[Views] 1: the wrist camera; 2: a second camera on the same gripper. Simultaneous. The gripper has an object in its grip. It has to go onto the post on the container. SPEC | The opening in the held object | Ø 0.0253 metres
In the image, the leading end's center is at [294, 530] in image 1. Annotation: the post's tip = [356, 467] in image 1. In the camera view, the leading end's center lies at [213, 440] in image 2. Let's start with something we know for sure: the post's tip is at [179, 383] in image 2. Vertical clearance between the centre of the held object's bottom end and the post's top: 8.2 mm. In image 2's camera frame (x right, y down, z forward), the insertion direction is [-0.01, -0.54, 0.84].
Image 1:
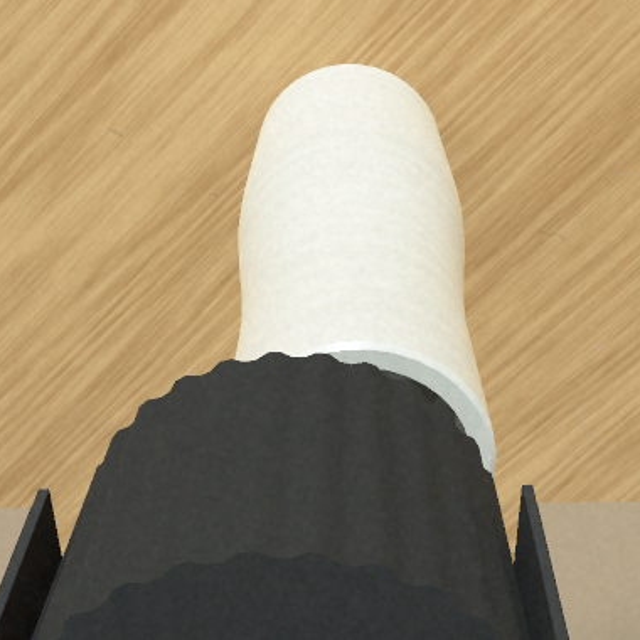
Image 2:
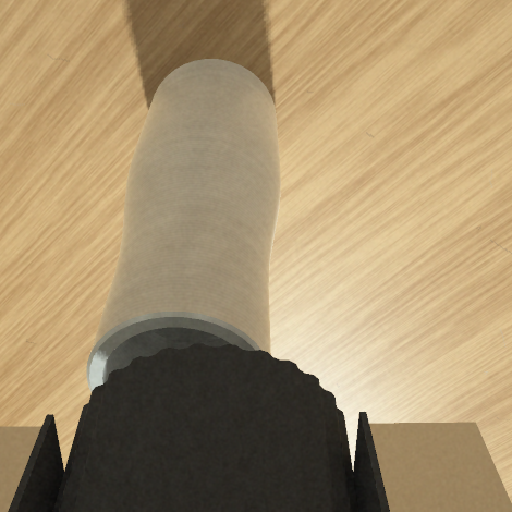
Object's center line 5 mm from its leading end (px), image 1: [291, 579]
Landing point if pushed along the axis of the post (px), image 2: [217, 386]
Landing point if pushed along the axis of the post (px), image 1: [299, 463]

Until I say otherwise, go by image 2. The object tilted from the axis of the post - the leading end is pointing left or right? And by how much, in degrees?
0 degrees
